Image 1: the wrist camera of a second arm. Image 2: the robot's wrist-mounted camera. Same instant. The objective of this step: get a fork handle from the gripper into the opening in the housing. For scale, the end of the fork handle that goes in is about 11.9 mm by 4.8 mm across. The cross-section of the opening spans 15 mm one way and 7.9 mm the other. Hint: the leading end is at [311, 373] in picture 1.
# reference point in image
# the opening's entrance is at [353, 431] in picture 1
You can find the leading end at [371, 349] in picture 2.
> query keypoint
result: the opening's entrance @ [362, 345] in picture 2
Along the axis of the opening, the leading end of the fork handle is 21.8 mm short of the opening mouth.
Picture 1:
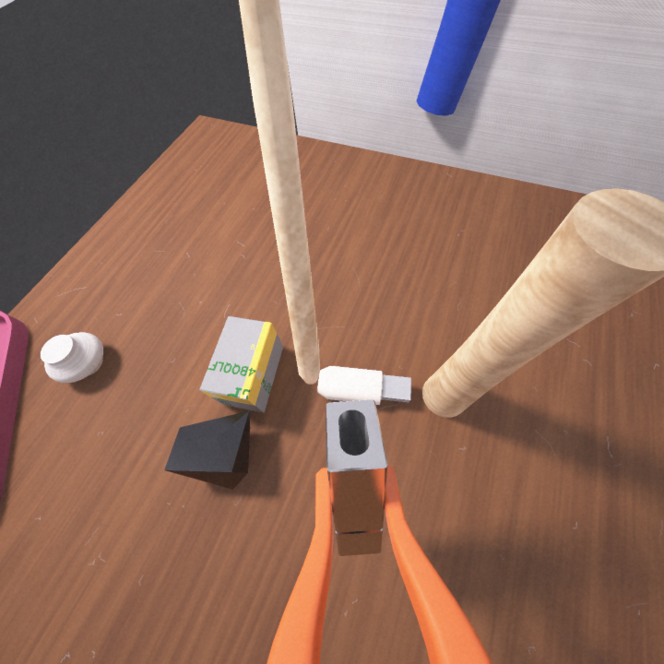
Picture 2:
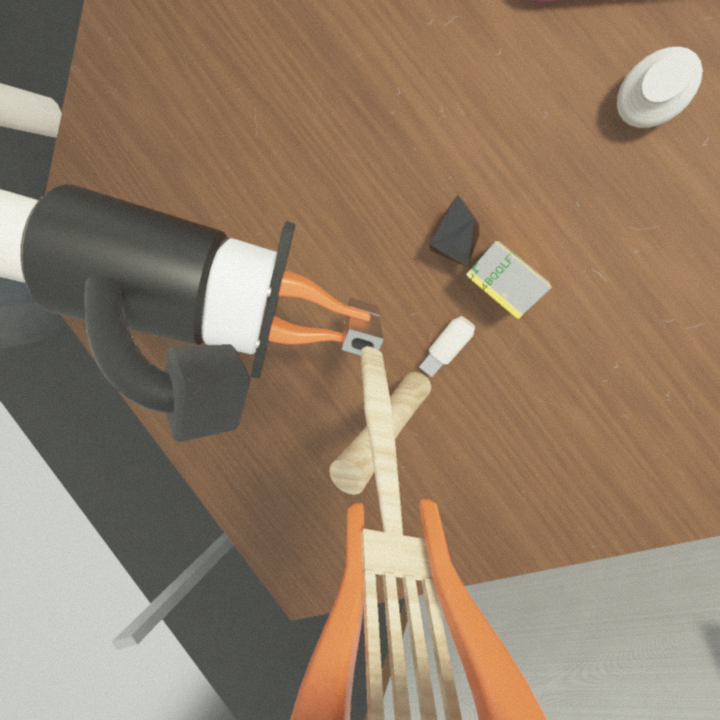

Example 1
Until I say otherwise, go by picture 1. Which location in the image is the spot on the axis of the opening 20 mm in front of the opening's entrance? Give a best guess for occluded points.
[351, 379]
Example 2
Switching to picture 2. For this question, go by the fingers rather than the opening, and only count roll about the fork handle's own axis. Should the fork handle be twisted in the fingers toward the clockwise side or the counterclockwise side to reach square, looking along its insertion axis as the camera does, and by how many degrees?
the counterclockwise side, 23 degrees
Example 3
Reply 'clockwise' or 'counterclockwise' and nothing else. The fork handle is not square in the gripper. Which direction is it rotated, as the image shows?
clockwise
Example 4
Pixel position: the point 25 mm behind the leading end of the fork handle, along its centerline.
[374, 375]
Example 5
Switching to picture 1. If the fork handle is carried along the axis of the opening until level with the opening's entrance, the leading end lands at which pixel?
[319, 430]
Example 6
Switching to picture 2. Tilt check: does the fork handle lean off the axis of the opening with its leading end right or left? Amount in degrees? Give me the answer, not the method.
left, 1°
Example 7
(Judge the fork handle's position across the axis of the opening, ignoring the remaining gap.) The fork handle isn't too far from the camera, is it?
No, it isn't.
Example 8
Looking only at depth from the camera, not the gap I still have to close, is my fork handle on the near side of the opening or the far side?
It's on the near side.
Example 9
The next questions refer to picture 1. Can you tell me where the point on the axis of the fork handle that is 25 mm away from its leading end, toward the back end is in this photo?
[298, 278]
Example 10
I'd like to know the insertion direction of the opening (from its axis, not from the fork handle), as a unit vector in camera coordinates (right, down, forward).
[0.06, 0.81, 0.58]
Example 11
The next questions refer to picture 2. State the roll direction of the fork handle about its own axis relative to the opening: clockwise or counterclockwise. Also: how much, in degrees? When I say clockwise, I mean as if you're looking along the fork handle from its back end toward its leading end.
counterclockwise, 1°
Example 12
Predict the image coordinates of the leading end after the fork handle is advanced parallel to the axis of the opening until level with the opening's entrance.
[369, 332]
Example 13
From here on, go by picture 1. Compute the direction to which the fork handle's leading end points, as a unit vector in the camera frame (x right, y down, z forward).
[0.06, 0.82, 0.57]
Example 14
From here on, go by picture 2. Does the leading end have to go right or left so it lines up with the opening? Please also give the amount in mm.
left, 4.8 mm
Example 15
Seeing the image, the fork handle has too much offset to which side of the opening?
The right
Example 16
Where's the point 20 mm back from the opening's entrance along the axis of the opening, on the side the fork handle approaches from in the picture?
[363, 361]
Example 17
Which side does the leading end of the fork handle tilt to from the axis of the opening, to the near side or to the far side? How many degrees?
near side, 1°
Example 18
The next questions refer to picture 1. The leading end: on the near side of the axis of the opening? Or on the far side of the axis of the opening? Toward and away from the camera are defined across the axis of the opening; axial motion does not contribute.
far side
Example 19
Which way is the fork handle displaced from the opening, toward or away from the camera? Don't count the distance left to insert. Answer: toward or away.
away
